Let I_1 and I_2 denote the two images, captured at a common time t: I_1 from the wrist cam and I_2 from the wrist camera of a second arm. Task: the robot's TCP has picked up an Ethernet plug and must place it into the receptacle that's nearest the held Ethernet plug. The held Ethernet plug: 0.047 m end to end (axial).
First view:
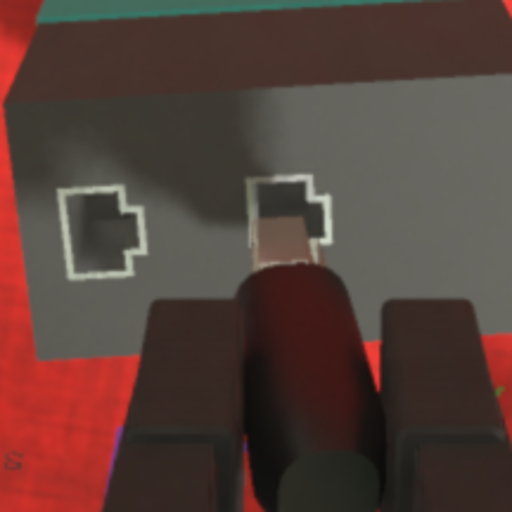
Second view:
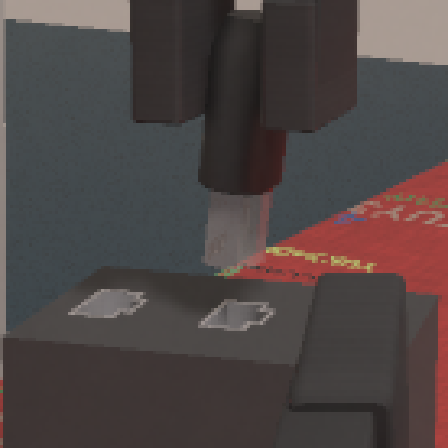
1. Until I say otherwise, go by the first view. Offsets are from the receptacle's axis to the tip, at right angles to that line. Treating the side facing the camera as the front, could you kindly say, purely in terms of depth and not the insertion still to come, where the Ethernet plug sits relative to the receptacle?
In front of it

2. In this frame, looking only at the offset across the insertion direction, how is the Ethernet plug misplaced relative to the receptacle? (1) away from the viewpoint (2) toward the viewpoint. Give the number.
2

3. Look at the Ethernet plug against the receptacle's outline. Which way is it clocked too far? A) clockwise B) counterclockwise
A

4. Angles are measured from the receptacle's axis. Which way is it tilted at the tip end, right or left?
left

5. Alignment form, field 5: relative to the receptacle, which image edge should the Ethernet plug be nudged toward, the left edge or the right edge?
Right edge
